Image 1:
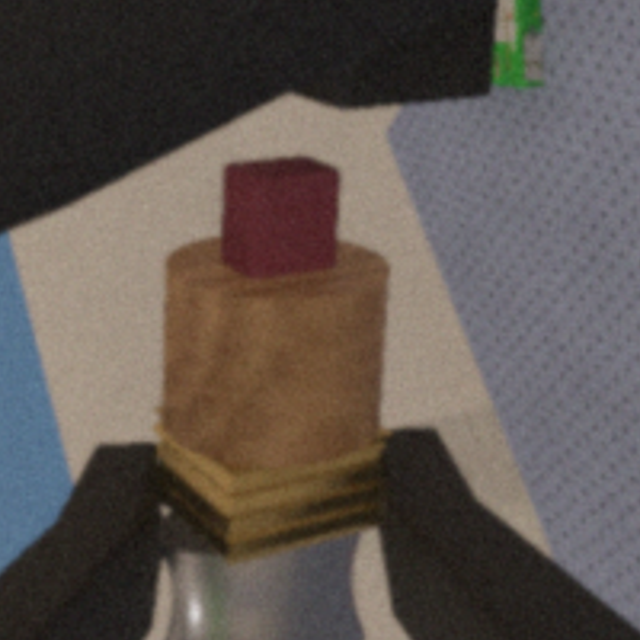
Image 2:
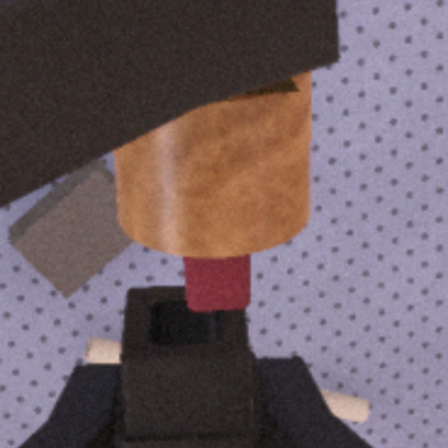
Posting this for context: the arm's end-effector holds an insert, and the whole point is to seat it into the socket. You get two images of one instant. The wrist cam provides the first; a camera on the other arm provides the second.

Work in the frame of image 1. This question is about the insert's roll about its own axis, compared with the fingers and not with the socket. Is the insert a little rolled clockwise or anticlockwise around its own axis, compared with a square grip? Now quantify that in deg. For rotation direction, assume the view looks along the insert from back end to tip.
Clockwise, 30.4°
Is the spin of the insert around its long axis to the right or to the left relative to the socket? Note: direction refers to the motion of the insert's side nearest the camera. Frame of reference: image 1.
Left
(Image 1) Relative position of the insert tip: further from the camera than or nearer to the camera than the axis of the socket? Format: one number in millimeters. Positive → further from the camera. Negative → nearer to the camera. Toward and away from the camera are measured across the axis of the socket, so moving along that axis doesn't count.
-1.1
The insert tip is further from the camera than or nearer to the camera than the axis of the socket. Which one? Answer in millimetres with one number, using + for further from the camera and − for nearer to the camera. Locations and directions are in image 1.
-1.1
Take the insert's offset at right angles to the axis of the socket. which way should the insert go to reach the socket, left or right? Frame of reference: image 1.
right
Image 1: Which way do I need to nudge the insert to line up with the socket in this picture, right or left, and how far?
Right, 8.5 mm
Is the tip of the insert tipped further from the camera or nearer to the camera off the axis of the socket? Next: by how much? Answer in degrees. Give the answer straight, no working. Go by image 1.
Nearer, 0.1°
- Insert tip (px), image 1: [282, 166]
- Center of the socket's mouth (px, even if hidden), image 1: [370, 89]
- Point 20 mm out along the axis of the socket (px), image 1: [359, 278]
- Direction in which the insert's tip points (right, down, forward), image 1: [0.04, -0.96, -0.28]
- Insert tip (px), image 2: [216, 289]
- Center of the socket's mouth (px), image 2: [184, 318]
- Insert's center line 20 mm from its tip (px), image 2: [211, 135]
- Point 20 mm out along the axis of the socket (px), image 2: [178, 177]
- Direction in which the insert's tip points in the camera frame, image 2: [0.04, 0.90, 0.42]
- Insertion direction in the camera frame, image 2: [0.04, 0.90, 0.43]
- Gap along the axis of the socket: 8.2 mm
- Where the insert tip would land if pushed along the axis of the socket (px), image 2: [218, 347]
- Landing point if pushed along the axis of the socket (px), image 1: [285, 87]
